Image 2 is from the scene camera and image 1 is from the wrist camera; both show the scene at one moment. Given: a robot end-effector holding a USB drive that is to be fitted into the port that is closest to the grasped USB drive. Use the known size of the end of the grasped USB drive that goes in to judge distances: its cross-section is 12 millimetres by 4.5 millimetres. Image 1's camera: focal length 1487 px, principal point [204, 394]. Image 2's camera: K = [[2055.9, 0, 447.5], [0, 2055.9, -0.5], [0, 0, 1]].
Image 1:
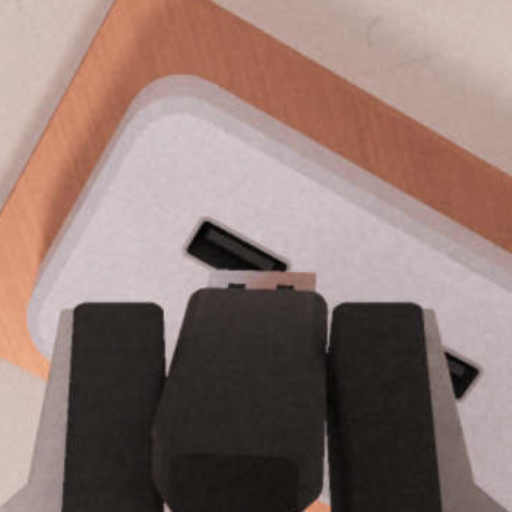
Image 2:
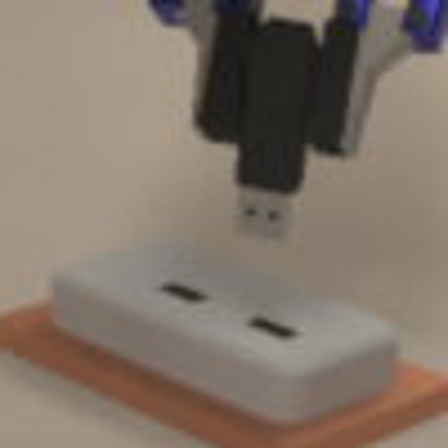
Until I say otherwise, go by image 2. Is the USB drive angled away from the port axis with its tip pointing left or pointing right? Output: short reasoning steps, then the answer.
Tip at [261, 234]
50 mm back along its center line: [288, 24]
If it were straight, that would be at [273, 19]
The difference has a component of 16.0 px right
At about 4.55 px/mm, that's 16.0 / 4.55 = 3.5 mm
Its back end leans asin(3.5 / 50) = 4° that way, so its tip points left
Final answer: Left

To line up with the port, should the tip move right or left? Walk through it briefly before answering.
Tip at [261, 234], port at [272, 328]
Gap along the axis ≈ 24.4 mm
Pushed straight in, it lands at [256, 335]
Its miss has a component of 15.8 px left
Scale that way ≈ 4.36 px/mm
Offset = 15.8 / 4.36 = 3.6 mm
Final answer: Right

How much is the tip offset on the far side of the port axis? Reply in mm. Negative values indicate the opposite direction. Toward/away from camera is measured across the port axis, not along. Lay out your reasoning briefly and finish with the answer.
Image 2: tip at [261, 234], port at [272, 328]
Image 1: tip at [262, 289], port at [237, 258]
Let g be the gap along the axis, d the offset away from image 2's camera, and s the offset to the right in image 2
s ≈ -3.6 mm
In image 2 it looks 21.0 mm out along the axis: 0.93 g + 0.37 d = 21.0
In image 1 it looks 3.6 mm out along the axis: 0.35 g + 0.92 d + 0.17 s = 3.6
Solving: g = 24.5 mm, d = -4.7 mm
Final answer: -4.7

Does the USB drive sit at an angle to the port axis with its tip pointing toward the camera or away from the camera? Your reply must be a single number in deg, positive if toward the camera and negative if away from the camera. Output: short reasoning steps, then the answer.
If it were straight, the USB drive would be seen about 71° from end-on
It's seen about 68° from end-on
Its back end leans 71 - 68 = 3° toward the camera, so its tip points away from the camera
Final answer: -3

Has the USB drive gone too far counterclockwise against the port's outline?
Yes

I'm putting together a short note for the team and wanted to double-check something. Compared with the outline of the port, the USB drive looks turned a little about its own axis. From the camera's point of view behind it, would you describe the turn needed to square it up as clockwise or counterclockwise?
Clockwise

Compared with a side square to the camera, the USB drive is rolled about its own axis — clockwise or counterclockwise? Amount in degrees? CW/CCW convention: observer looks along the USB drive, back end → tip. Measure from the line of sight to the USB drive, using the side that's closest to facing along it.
Hard to tell from this view: somewhere between 47° clockwise and 8° clockwise. I'd look again from closer, or from another side.
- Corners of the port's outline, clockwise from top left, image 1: [204, 218], [289, 265], [268, 297], [184, 251]
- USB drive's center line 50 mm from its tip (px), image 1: [233, 488]
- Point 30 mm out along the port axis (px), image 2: [279, 204]
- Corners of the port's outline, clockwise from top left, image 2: [245, 323], [261, 318], [300, 333], [284, 339]
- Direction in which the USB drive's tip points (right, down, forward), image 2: [-0.14, 0.95, 0.26]
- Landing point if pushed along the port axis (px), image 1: [256, 219]

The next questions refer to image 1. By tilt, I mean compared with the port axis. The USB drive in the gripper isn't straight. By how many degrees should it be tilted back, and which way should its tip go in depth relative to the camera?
3°, tip toward the camera

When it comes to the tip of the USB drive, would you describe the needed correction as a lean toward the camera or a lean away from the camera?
Toward
